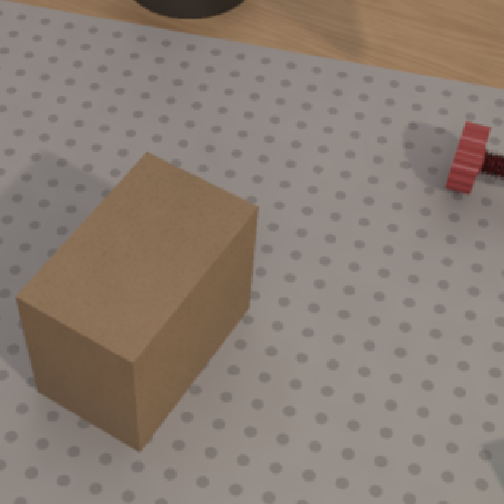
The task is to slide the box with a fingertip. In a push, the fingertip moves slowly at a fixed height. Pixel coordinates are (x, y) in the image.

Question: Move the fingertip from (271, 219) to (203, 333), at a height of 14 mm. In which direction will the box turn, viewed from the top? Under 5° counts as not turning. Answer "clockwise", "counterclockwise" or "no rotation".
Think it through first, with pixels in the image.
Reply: In the image, it goes mostly down.
The center of mass is at (143, 302). Projected to the push's height, it's at (145, 333).
The push's line passes right of the center of mass.
Pushing down, right of the center of mass, turns it clockwise.
Answer: clockwise
